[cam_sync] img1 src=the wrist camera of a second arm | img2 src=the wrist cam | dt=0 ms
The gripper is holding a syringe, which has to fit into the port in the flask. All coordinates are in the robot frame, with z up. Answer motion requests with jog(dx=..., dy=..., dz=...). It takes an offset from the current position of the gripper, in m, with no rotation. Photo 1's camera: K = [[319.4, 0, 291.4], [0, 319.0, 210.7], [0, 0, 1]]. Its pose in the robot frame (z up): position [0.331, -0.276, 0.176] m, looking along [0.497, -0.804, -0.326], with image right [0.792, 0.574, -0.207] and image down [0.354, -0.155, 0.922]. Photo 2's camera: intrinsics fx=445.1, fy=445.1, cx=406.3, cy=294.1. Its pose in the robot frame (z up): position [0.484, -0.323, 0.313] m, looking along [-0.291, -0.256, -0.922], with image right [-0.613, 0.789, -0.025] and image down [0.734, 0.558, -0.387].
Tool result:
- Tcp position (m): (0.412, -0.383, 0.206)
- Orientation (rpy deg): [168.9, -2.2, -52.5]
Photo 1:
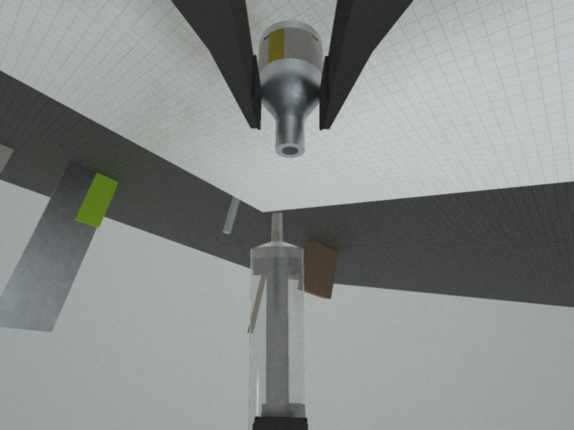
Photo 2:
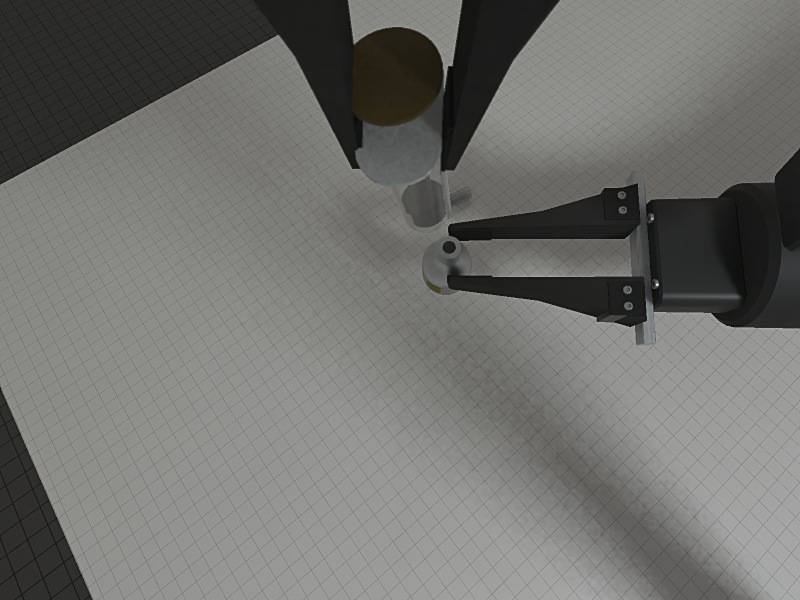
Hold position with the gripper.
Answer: jog(dx=0.000, dy=0.000, dz=0.000)
